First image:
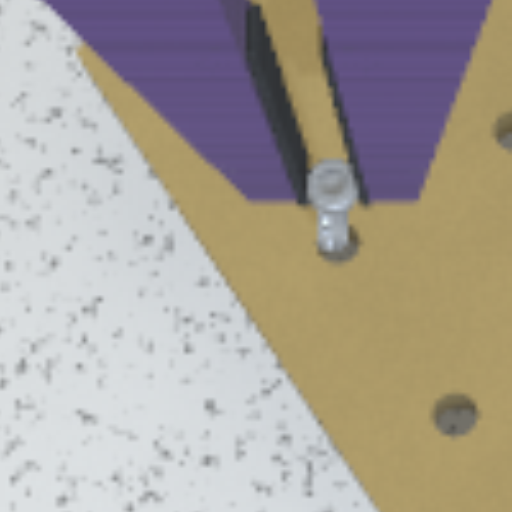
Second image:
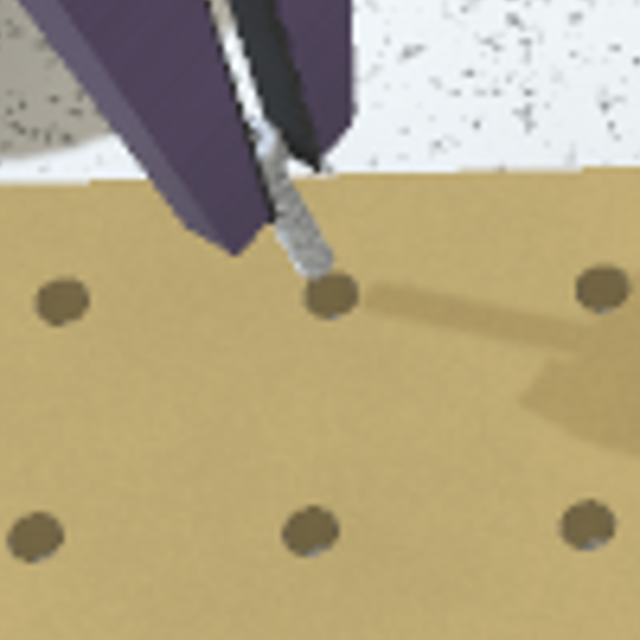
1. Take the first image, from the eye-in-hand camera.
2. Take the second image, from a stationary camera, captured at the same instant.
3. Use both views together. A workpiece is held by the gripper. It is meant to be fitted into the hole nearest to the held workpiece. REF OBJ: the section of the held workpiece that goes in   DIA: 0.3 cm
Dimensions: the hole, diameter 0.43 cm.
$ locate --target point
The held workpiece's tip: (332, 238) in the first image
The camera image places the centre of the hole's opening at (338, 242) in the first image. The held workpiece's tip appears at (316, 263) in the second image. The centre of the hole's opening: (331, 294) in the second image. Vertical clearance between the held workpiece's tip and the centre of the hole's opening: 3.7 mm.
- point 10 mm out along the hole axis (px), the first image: (327, 209)
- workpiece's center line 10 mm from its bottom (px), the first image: (332, 209)
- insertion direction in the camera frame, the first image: [0.00, 0.28, 0.96]
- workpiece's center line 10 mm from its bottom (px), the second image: (279, 198)
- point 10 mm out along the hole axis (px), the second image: (309, 224)
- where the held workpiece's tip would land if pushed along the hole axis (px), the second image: (324, 289)
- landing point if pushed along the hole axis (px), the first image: (336, 250)
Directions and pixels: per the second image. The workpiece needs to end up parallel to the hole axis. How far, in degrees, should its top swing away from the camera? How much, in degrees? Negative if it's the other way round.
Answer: 1
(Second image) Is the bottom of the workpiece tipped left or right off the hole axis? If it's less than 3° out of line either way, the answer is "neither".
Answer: right
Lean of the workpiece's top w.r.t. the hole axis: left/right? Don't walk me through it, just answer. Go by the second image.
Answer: left
